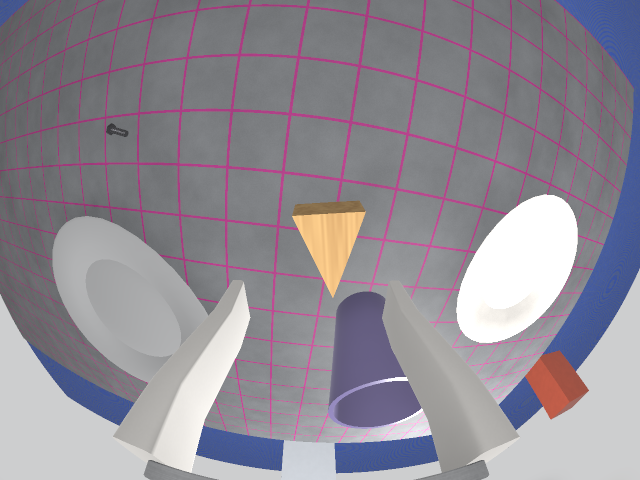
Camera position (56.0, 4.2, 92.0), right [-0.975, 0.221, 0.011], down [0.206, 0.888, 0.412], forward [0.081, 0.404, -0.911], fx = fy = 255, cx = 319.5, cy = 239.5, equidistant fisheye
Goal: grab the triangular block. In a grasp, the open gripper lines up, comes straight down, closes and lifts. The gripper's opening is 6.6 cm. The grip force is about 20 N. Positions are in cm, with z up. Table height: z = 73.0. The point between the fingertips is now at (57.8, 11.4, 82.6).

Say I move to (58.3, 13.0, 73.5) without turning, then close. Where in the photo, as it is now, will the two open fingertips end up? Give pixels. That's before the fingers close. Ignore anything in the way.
(273, 248) and (354, 248)

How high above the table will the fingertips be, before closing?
0.5 cm

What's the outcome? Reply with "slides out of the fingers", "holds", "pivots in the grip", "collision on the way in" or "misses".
holds

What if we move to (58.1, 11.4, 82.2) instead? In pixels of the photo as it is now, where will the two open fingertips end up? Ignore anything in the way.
(242, 296) and (375, 297)

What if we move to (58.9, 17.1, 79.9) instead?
(271, 341) and (366, 341)
